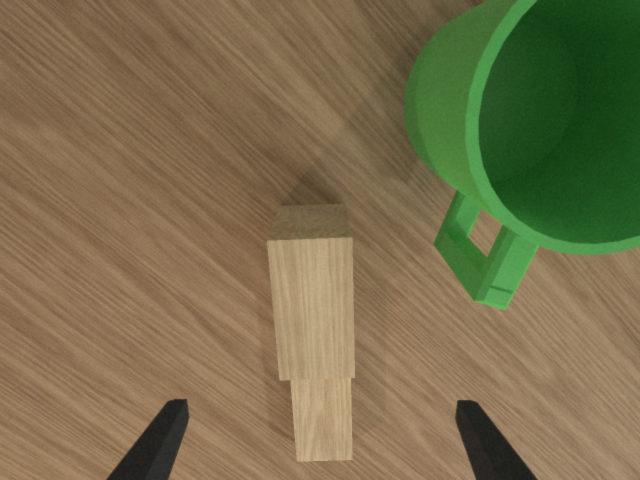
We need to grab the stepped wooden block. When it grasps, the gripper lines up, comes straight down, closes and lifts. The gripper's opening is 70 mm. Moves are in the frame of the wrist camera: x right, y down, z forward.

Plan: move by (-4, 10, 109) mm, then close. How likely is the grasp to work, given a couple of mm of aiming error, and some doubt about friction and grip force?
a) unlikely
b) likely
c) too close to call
c

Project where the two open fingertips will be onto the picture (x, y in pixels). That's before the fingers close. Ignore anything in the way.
(245, 345) and (380, 345)
